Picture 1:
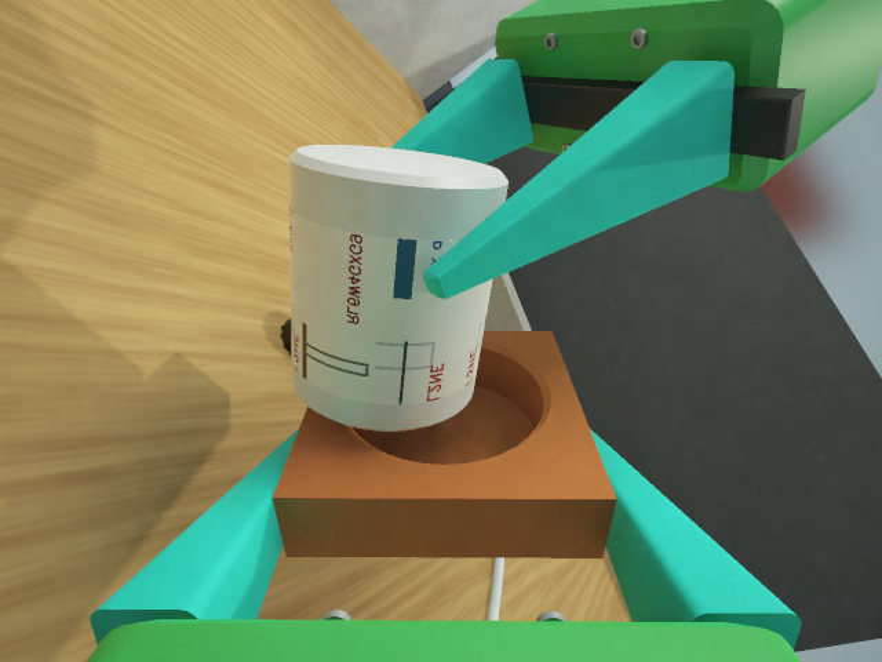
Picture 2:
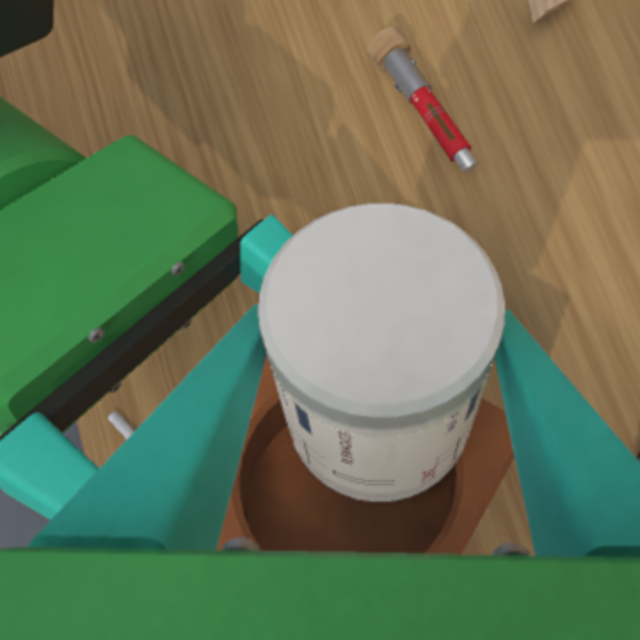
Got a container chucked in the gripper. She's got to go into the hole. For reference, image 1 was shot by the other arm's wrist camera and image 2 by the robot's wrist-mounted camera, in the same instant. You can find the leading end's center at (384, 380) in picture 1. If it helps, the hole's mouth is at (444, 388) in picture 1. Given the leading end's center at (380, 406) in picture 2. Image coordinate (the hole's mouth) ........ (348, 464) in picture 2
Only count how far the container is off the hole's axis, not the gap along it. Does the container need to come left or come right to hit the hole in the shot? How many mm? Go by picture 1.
Right, 19.0 mm
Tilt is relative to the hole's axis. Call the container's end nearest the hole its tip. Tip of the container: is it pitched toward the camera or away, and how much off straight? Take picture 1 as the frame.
Toward, 4°
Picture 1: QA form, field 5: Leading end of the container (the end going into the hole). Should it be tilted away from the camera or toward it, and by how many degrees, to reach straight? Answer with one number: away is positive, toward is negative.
4°
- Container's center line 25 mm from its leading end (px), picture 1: (390, 309)
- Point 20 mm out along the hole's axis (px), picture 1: (444, 335)
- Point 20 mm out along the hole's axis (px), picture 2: (347, 431)
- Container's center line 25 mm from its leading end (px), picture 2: (380, 372)
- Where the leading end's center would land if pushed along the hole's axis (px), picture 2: (379, 413)
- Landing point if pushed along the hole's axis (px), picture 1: (385, 391)
